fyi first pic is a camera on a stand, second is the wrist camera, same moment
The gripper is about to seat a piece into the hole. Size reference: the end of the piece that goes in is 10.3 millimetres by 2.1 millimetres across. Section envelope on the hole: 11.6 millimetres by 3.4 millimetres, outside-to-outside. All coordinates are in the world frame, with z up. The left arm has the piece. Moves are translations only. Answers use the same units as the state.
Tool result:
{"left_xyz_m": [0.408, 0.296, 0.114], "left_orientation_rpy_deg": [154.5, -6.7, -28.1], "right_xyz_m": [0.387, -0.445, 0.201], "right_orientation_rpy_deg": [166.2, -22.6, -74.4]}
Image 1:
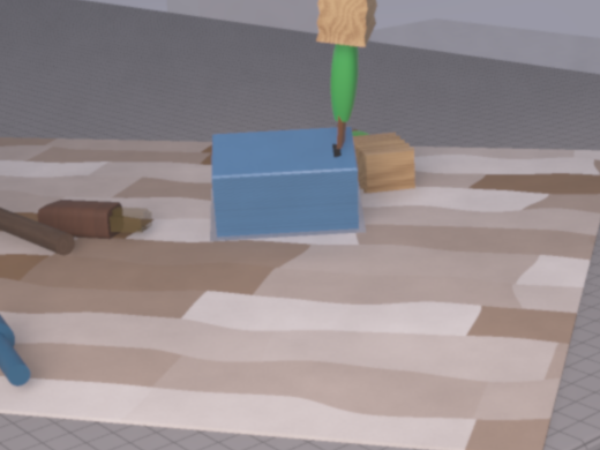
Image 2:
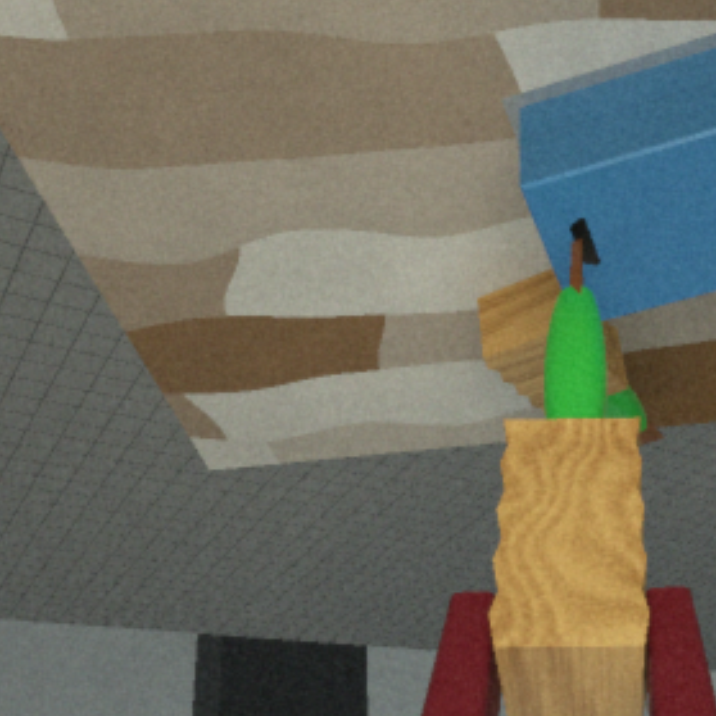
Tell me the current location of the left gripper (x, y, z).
[0.408, 0.296, 0.114]
